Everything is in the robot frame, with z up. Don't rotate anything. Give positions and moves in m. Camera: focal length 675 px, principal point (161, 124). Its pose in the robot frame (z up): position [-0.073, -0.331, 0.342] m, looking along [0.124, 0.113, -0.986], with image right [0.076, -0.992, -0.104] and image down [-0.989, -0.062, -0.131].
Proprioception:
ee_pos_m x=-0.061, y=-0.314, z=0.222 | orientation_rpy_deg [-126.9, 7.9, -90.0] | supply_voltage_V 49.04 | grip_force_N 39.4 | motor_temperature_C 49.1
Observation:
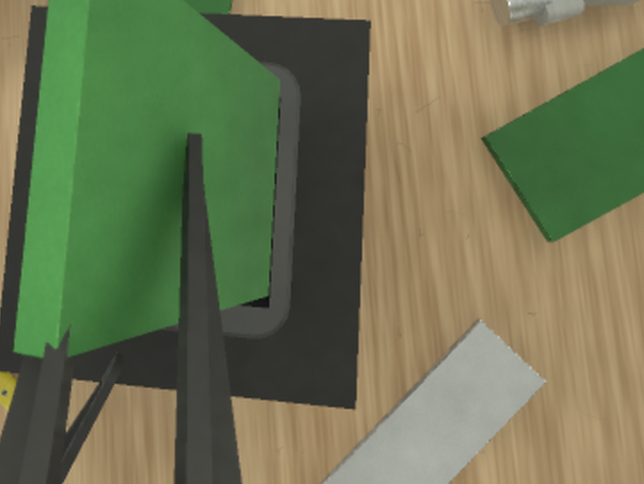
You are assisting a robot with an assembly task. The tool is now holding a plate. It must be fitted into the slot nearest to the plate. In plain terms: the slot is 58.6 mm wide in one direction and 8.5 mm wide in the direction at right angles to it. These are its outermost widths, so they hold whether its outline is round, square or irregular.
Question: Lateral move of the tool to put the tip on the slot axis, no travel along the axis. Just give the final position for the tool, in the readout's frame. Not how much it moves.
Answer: x=-0.065, y=-0.314, z=0.222
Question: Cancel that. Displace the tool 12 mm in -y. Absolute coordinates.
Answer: x=-0.061, y=-0.326, z=0.222
